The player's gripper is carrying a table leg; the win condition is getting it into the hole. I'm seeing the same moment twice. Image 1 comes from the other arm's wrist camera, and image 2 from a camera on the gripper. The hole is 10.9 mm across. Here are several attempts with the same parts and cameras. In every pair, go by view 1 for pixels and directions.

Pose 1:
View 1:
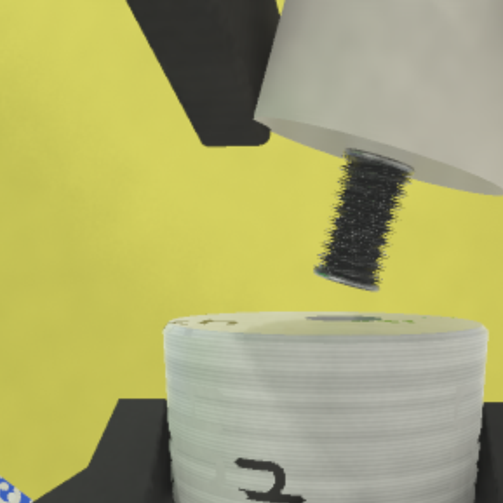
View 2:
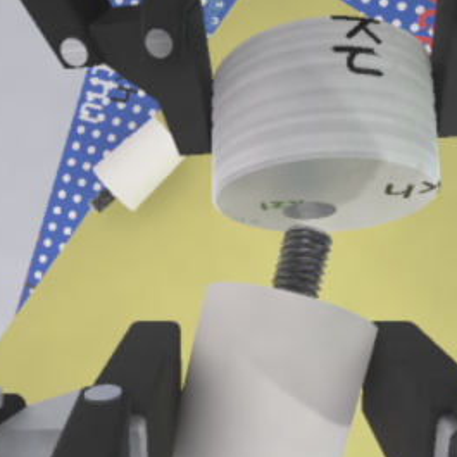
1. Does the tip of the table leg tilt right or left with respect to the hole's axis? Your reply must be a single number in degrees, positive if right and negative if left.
-15

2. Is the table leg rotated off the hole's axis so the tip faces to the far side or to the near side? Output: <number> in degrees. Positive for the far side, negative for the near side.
4

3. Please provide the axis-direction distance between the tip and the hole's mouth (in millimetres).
4.9 mm

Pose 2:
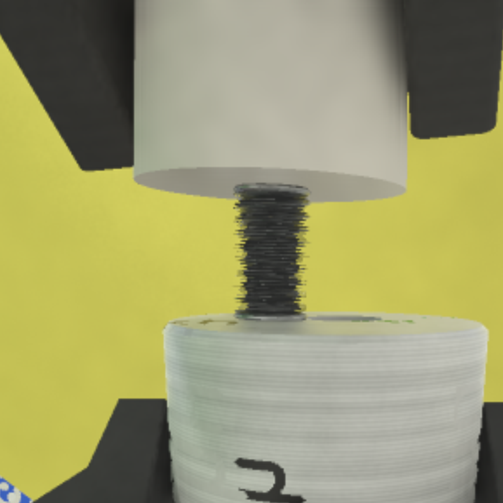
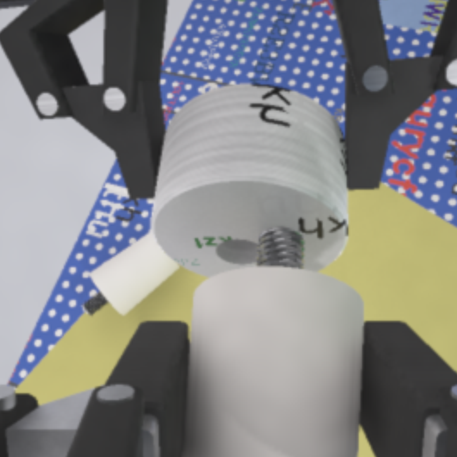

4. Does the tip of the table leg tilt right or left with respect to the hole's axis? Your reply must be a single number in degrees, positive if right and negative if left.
-1

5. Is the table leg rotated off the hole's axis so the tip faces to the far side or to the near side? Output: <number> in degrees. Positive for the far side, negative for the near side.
0

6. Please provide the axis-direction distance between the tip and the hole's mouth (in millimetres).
0.3 mm

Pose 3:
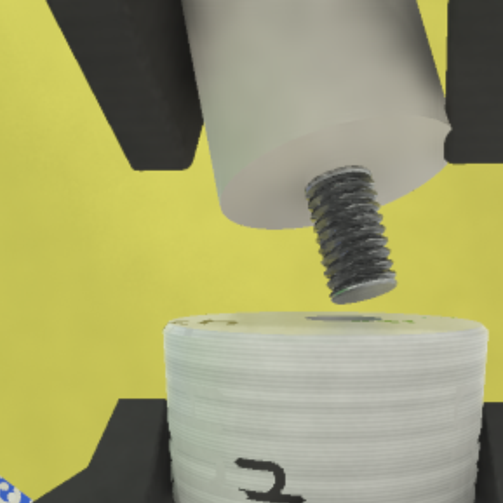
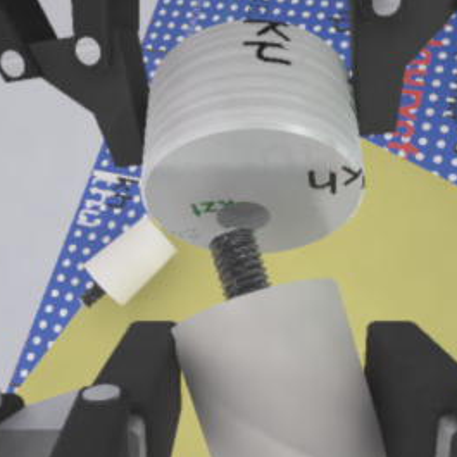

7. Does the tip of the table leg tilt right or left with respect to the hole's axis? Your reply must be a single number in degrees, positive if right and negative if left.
15

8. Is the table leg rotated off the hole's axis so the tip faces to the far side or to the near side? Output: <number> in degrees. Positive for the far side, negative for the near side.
-14

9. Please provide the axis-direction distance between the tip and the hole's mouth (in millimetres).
3.3 mm
